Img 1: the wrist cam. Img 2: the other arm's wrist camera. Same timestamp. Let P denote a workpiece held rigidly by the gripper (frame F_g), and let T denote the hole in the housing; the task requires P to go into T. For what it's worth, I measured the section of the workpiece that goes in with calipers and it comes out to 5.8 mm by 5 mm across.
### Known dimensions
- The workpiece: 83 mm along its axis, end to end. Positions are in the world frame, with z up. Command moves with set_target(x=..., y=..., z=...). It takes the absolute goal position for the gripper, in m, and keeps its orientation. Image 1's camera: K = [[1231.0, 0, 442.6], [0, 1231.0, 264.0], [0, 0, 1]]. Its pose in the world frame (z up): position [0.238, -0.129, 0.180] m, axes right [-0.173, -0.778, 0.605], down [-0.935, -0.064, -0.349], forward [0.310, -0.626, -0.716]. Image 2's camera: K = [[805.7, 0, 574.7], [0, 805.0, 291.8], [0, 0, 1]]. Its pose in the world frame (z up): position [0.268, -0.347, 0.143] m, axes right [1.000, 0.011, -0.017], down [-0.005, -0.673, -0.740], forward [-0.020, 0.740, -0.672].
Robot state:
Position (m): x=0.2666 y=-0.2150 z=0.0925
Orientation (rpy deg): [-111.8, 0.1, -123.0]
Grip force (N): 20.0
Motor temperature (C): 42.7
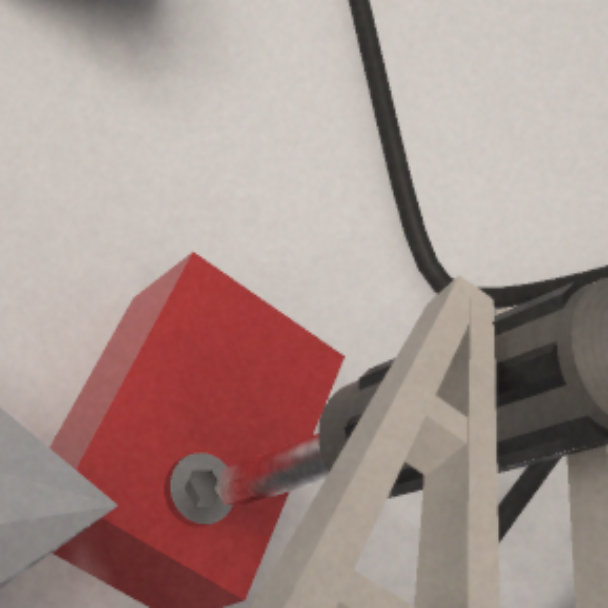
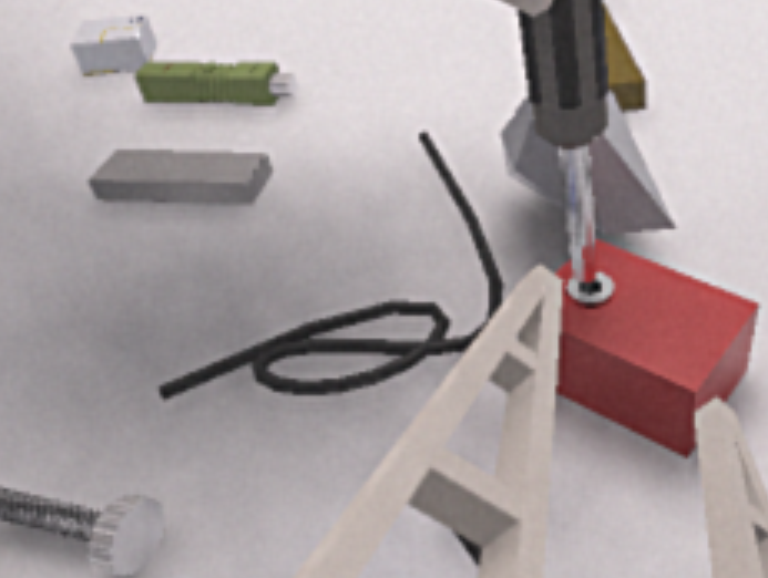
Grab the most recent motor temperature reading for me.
42.7 C
